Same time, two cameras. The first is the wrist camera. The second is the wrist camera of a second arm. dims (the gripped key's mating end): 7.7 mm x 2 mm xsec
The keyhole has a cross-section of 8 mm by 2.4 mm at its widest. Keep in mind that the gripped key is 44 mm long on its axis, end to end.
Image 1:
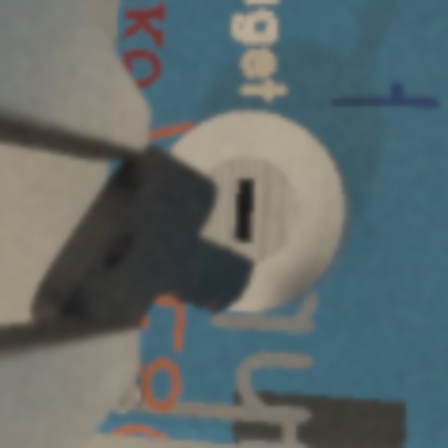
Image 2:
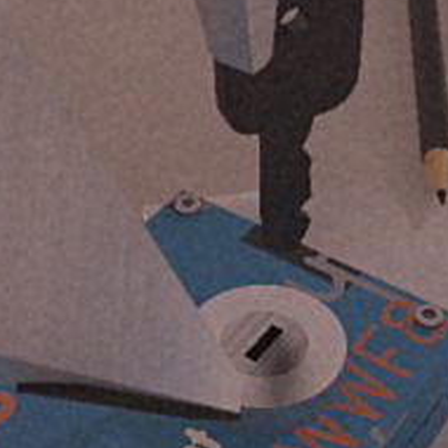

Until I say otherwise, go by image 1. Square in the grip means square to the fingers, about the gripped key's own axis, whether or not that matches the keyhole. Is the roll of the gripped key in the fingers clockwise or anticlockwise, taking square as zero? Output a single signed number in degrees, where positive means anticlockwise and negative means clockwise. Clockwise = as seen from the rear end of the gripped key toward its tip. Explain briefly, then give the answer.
Across its tip, its midline runs from [232, 296] to [243, 279]
Square in the fingers, that would run from [237, 298] to [238, 278]
So it's rolled about 31° clockwise
Answer: -31

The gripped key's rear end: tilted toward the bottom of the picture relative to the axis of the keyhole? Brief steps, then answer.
Tip at [237, 288]
30 mm back along its center line: [147, 256]
If it were straight, that would be at [153, 276]
The difference has a component of 17.8 px toward the top of the picture
At about 10.52 px/mm, that's 17.8 / 10.52 = 1.7 mm
Its rear end leans asin(1.7 / 30) = 3° that way, so its tip points toward the bottom of the picture
Answer: No

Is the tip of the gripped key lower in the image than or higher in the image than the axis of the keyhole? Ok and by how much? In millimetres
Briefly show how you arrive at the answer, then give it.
Tip at [237, 288], keyhole at [244, 210]
Gap along the axis ≈ 10.7 mm
Pushed straight in, it lands at [260, 291]
Its miss has a component of 74.6 px toward the bottom of the picture
Scale that way ≈ 8.02 px/mm
Offset = 74.6 / 8.02 = 9.3 mm
Answer: Lower, 9.3 mm

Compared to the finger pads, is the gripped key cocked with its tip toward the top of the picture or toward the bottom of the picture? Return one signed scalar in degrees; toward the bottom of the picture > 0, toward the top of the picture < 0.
7

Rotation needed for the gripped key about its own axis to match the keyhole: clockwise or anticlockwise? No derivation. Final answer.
Anticlockwise

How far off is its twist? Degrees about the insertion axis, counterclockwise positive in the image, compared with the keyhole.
-31

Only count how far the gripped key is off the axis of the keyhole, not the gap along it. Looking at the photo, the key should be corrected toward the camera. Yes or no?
No

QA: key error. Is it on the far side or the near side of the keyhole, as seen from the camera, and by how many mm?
Near side, 4.5 mm

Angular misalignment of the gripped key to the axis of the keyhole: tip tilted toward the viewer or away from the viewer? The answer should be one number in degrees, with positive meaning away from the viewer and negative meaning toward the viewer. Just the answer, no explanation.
-2

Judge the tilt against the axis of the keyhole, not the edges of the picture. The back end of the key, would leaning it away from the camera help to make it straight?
No
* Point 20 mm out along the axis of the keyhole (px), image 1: [197, 193]
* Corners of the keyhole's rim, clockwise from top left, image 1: [237, 178], [255, 178], [251, 242], [233, 241]
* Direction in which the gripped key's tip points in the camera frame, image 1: [0.31, 0.21, 0.93]
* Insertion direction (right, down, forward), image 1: [0.28, 0.15, 0.95]
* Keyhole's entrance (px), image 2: [264, 343]
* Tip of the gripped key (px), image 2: [286, 248]
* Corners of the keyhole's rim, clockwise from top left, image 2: [272, 324], [284, 330], [255, 363], [242, 356]
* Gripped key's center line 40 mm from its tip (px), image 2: [289, 20]
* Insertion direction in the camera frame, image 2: [-0.03, 0.65, 0.76]
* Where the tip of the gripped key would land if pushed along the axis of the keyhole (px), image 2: [284, 297]

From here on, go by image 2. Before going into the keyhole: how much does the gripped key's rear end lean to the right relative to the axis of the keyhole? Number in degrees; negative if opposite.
-1
